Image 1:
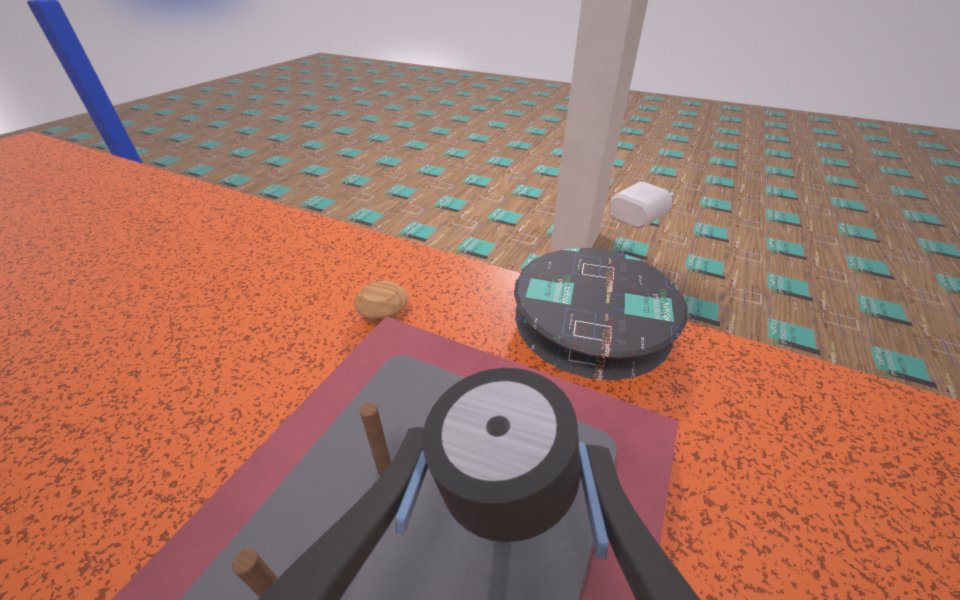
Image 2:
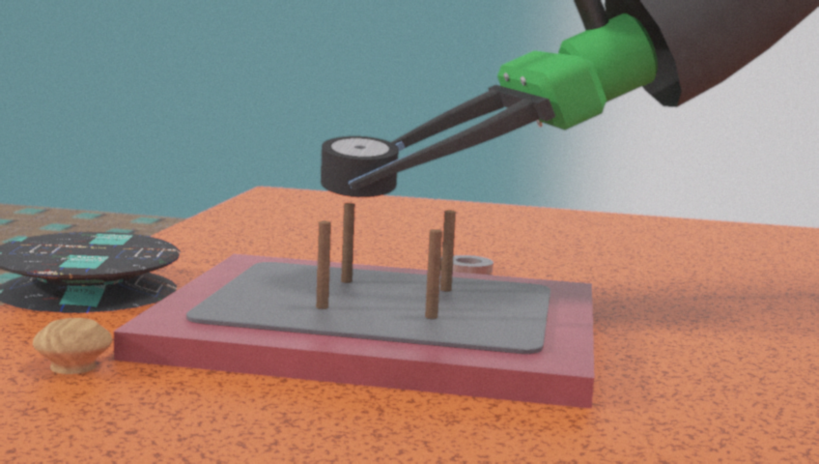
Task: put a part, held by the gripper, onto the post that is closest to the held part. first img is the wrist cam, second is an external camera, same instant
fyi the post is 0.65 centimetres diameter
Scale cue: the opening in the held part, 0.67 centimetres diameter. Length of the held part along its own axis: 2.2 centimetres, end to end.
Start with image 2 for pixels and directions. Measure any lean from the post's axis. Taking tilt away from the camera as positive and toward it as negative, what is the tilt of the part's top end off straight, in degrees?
-10°
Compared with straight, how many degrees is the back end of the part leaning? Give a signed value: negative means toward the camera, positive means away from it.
-10°
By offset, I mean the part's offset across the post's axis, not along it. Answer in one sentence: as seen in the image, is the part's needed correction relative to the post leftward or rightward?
Its needed correction is leftward.
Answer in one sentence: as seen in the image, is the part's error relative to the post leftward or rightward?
Its error is rightward.
